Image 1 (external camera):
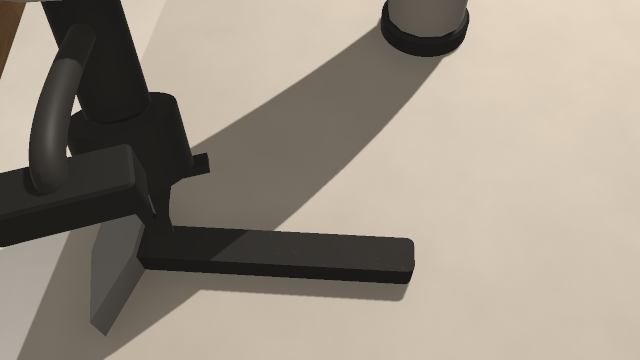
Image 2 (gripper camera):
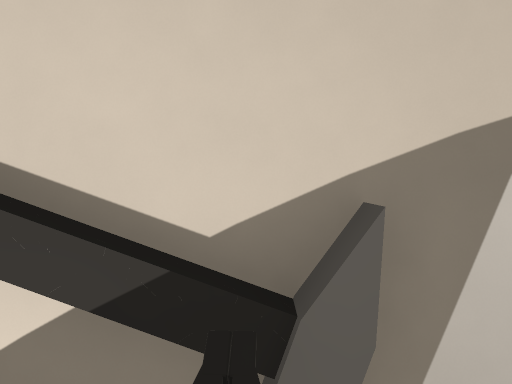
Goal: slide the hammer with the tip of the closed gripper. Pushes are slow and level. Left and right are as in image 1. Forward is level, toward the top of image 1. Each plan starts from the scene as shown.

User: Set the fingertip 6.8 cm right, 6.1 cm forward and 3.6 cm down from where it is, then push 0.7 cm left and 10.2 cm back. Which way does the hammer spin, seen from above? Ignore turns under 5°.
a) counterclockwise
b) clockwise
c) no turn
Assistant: b

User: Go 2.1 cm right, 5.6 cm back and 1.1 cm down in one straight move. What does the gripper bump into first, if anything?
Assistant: Nothing

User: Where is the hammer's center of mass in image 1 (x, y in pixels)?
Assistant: (141, 240)

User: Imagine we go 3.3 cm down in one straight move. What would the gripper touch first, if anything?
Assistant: The hammer

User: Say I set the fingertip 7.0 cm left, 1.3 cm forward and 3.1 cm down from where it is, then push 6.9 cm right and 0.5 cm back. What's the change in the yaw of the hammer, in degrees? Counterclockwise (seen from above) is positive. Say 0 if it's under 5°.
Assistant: 0

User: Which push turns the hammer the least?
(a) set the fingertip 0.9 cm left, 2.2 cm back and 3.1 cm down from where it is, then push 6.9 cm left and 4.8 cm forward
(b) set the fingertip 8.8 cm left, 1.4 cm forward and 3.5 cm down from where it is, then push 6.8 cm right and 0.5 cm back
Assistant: (b)

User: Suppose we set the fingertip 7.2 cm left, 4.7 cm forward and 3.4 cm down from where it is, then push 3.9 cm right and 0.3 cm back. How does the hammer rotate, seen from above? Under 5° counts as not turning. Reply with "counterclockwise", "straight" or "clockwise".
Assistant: clockwise

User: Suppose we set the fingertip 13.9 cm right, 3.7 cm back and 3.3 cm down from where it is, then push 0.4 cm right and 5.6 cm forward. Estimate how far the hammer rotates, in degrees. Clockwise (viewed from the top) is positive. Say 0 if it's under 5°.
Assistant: -15

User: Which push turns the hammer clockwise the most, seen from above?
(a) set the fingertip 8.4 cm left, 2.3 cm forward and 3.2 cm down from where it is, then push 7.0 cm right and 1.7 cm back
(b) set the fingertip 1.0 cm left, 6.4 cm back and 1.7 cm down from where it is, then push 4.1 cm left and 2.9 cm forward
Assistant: (b)

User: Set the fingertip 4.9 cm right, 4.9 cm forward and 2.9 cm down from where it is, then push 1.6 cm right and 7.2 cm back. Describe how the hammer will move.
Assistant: It slides, and turns clockwise by about 25° (seen from above).
